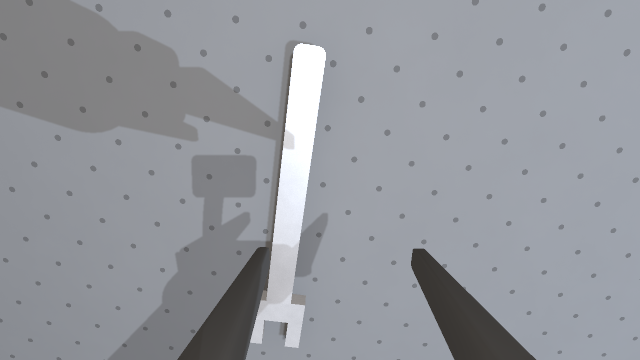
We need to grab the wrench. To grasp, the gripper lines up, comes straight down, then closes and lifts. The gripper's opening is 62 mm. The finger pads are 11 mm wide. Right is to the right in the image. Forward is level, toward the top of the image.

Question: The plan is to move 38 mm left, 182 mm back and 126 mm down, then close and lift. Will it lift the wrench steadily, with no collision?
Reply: No.

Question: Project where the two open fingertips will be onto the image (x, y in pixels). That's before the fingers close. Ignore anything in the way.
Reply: [262, 338] and [321, 339]

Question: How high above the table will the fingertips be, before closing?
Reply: 7 mm
